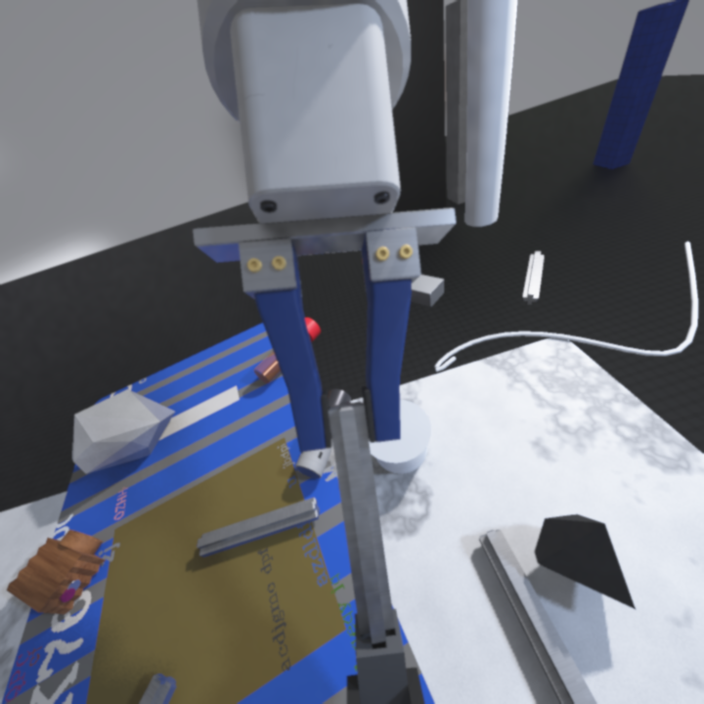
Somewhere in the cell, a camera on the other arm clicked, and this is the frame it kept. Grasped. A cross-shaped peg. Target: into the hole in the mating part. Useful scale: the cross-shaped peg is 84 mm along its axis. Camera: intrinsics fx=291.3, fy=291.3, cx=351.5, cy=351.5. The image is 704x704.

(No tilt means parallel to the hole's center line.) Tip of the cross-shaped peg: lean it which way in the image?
Left
